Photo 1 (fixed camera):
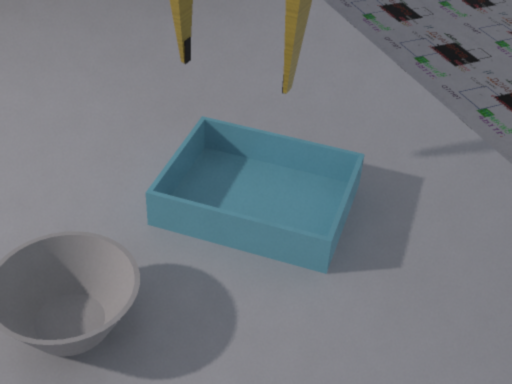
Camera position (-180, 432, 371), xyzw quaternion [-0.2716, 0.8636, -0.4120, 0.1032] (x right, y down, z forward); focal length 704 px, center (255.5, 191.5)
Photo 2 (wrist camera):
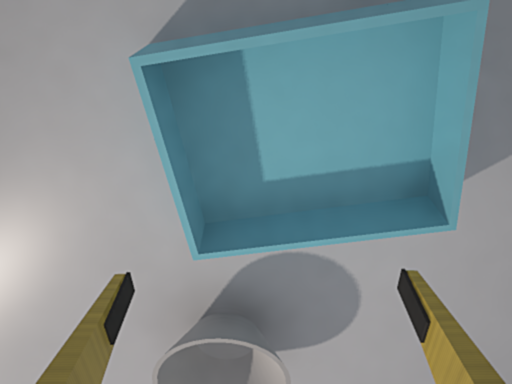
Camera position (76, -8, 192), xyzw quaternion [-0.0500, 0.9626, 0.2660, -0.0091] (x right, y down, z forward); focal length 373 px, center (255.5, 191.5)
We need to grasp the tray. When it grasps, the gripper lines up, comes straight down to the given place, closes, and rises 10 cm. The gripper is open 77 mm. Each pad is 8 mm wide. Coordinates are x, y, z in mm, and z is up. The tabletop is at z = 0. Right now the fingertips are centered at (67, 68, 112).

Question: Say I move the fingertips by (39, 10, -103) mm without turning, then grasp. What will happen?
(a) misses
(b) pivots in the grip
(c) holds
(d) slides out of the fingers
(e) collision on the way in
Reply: c
